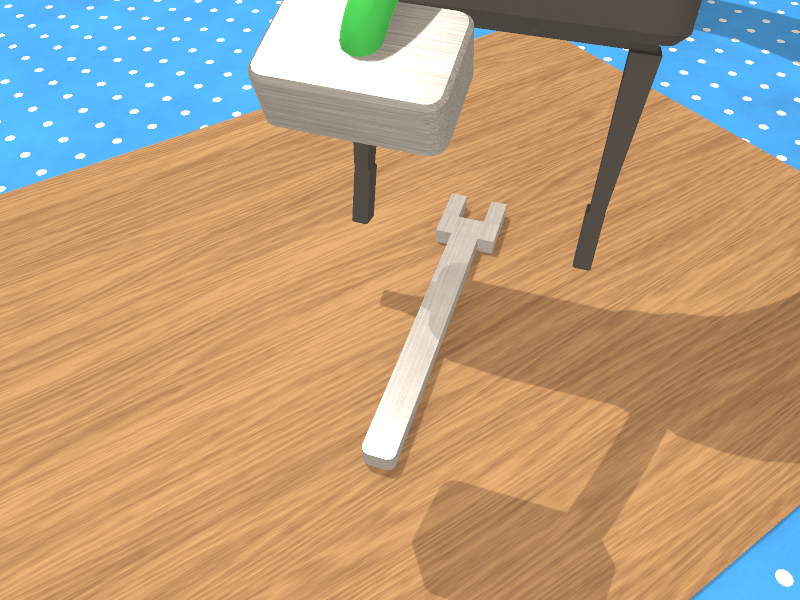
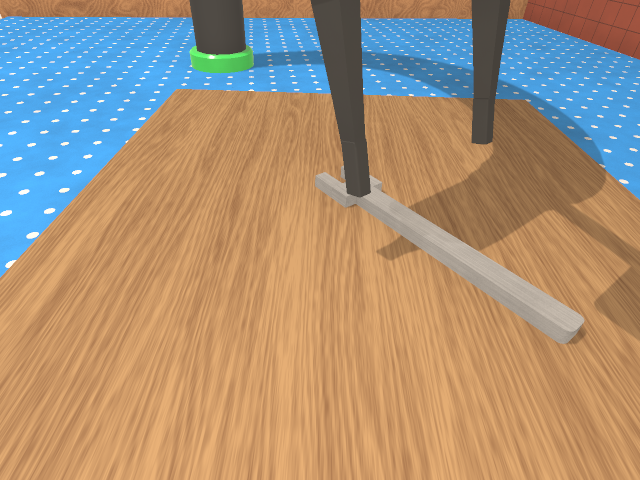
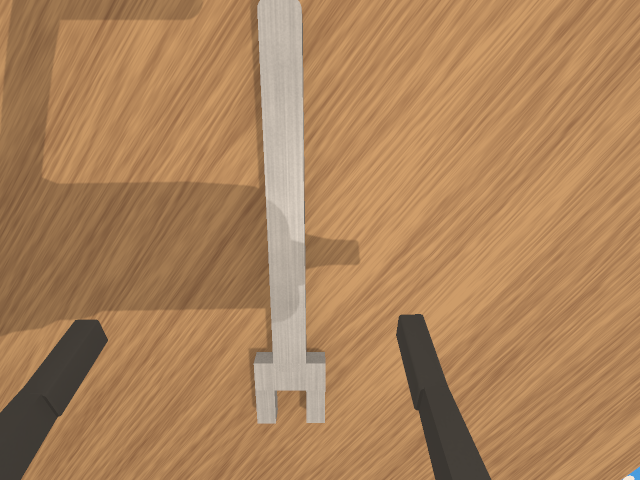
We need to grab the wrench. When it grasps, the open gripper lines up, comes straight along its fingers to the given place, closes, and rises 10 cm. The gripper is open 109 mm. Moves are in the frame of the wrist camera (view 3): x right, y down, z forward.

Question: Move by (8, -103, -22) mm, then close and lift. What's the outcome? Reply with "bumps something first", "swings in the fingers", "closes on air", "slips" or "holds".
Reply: closes on air
